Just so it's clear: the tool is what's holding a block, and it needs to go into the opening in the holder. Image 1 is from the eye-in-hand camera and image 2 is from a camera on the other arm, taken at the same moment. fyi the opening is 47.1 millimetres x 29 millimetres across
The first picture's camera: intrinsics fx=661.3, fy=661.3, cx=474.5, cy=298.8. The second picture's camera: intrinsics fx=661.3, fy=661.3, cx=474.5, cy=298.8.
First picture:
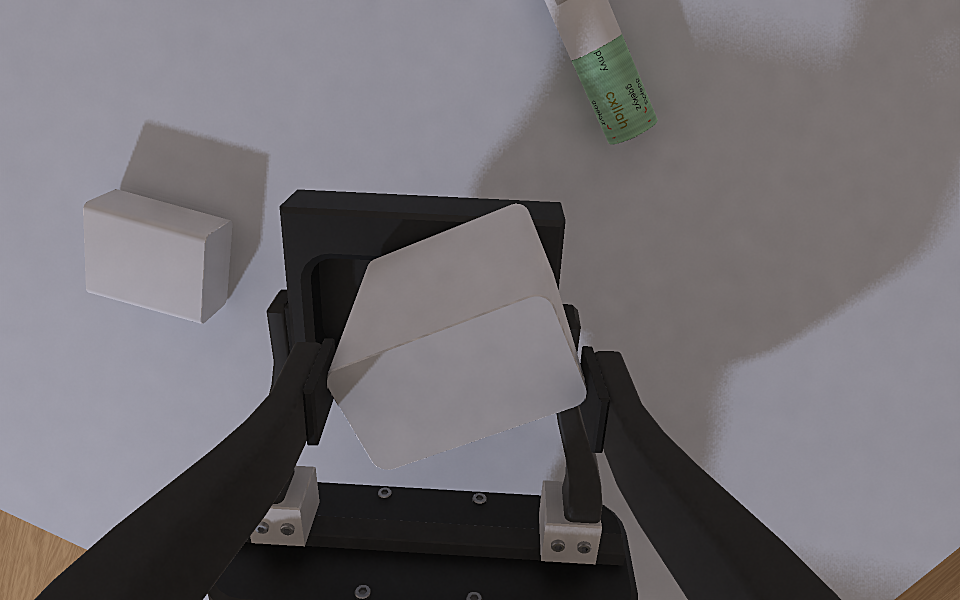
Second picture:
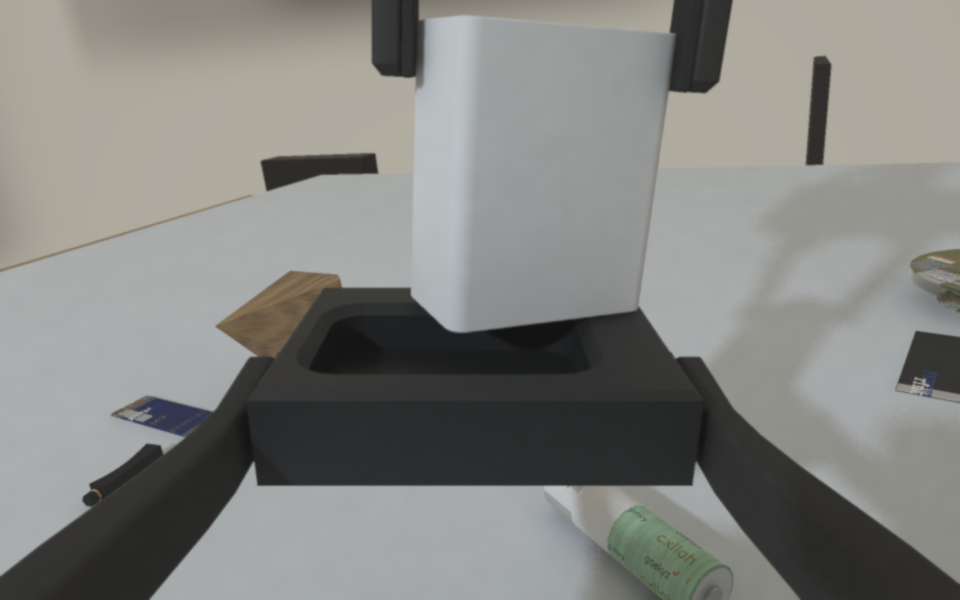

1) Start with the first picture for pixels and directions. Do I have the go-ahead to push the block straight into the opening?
No. Tilt the block's rear end 3° left, pivoting on its leading end. Twist it 25° clockwise, as seen from its rear end. Move the block 11 mm left and 16 mm to the far side. Then slide it straight in.

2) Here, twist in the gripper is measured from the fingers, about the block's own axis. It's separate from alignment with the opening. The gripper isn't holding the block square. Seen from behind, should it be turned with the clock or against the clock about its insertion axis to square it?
It should be turned with the clock.
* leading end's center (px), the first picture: (461, 274)
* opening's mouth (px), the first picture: (404, 318)
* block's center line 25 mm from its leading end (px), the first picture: (459, 321)
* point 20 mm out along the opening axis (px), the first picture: (391, 358)
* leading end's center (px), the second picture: (524, 301)
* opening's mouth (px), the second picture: (451, 333)
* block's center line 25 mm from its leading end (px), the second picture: (534, 174)
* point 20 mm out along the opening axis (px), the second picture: (450, 224)
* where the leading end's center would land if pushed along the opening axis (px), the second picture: (524, 307)
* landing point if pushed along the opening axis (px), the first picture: (461, 272)
